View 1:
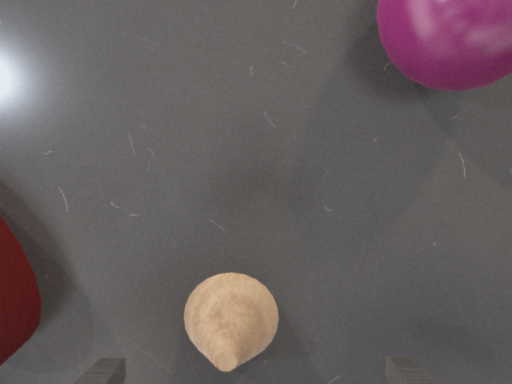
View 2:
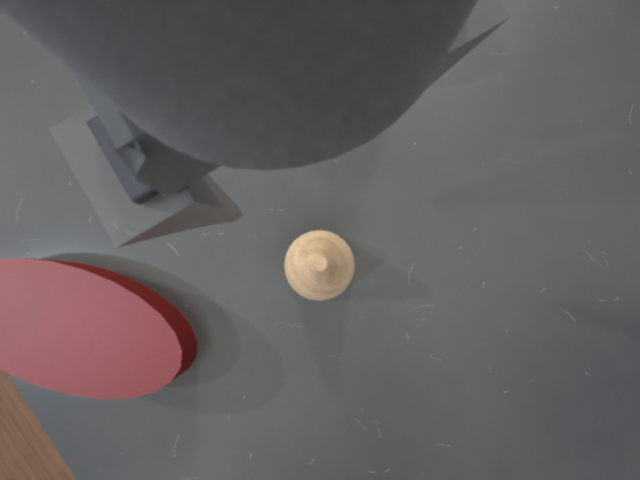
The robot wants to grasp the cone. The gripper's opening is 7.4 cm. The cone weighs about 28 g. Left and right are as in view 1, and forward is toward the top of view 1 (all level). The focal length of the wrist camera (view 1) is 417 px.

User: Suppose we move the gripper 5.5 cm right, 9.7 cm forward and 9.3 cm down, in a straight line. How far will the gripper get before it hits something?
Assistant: About 12.4 cm

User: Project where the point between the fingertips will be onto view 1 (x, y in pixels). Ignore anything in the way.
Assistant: [372, 64]

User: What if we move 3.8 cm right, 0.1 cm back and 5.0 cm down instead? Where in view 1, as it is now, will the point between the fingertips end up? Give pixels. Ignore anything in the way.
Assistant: [349, 299]

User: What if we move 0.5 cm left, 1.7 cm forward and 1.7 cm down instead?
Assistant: [239, 286]

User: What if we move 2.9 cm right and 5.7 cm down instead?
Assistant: [325, 289]

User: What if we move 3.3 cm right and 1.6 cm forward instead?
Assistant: [374, 311]

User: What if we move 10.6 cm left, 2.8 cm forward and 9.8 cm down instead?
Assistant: [46, 205]
